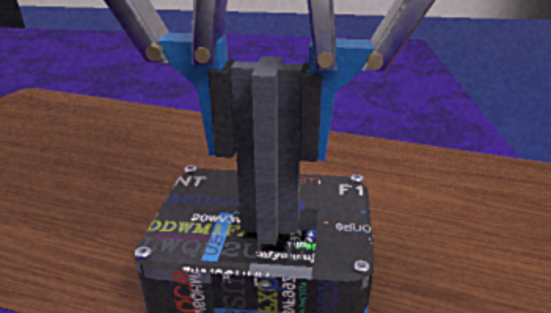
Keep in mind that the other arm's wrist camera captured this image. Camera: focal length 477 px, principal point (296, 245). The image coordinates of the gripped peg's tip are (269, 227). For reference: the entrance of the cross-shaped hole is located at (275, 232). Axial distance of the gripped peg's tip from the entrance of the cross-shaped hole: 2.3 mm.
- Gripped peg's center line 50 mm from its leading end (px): (268, 105)
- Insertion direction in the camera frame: [-0.02, 0.81, 0.58]
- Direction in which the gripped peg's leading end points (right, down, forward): [-0.02, 0.81, 0.58]
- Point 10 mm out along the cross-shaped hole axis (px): (275, 211)
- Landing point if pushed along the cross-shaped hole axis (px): (270, 232)
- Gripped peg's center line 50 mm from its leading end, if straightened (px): (268, 105)
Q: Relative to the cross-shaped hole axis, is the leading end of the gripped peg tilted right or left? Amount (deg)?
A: 0°
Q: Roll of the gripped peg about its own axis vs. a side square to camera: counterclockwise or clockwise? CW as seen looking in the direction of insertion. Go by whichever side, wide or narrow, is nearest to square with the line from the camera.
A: Clockwise
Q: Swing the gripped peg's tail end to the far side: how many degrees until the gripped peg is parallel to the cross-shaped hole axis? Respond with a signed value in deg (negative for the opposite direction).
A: 0
